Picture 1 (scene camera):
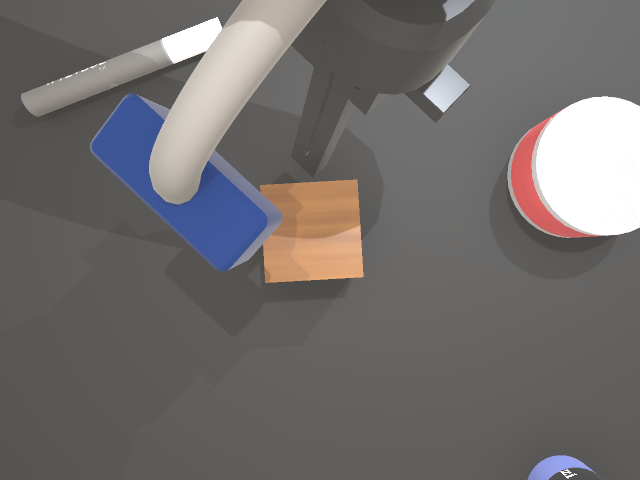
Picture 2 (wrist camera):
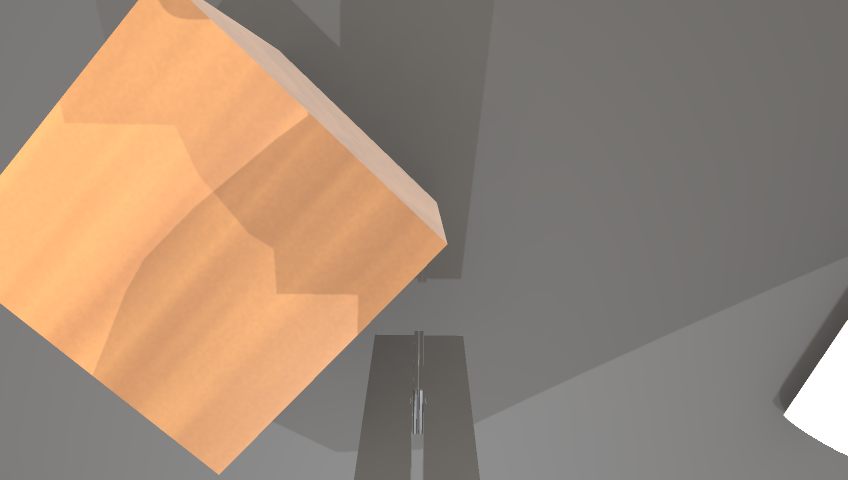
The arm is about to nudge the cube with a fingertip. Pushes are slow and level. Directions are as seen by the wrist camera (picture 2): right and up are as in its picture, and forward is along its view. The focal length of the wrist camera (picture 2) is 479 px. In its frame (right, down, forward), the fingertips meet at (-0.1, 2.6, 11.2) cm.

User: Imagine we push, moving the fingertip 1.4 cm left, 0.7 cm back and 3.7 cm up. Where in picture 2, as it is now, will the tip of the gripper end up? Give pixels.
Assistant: (353, 188)

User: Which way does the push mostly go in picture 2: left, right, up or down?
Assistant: up

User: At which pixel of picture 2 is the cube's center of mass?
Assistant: (254, 221)

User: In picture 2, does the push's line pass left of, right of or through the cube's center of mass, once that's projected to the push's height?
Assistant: Right of it

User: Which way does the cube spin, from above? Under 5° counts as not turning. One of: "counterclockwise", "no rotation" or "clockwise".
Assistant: counterclockwise

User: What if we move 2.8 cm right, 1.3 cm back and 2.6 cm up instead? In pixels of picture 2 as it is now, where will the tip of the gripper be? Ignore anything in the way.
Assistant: (552, 239)

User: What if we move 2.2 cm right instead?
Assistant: (511, 352)

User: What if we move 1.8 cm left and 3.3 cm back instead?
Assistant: (308, 399)
